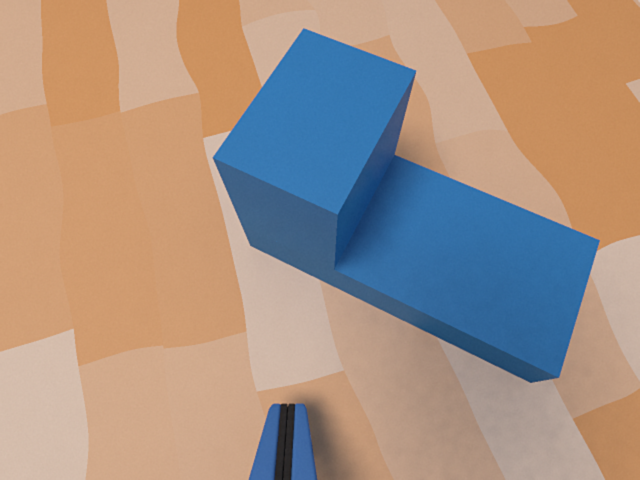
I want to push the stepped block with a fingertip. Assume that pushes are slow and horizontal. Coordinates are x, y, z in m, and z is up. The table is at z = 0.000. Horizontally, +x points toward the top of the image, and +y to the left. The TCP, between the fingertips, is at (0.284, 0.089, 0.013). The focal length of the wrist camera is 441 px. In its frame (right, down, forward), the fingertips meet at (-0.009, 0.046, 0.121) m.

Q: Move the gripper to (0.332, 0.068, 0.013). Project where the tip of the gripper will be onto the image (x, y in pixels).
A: (361, 243)

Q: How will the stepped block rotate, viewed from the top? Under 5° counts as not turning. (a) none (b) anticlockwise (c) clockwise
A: a
